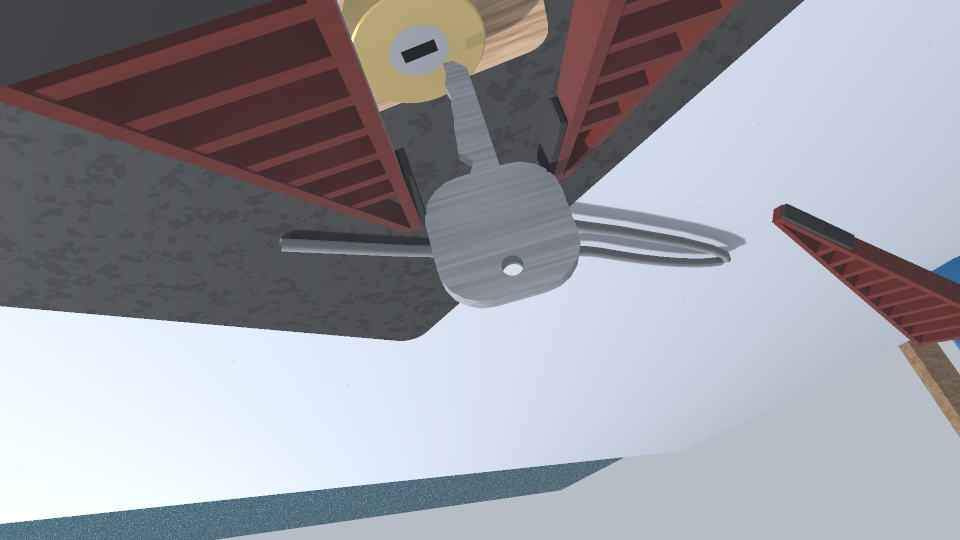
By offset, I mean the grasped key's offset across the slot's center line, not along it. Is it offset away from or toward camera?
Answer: Away
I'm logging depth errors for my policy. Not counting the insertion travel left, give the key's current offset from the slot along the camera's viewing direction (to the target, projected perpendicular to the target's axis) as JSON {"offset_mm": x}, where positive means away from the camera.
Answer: {"offset_mm": 3.4}
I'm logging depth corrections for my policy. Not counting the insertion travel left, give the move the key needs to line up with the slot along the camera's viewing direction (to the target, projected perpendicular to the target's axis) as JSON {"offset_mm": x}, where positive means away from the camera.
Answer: {"offset_mm": -3.4}
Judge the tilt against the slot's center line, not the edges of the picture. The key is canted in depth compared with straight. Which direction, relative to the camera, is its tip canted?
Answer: Toward the camera
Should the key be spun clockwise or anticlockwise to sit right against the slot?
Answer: anticlockwise
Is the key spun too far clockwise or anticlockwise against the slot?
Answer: clockwise
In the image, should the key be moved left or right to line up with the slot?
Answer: Left
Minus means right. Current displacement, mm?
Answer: -4.9 mm
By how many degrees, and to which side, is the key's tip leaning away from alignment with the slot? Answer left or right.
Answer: 2 degrees, right
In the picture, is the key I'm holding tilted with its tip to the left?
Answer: No
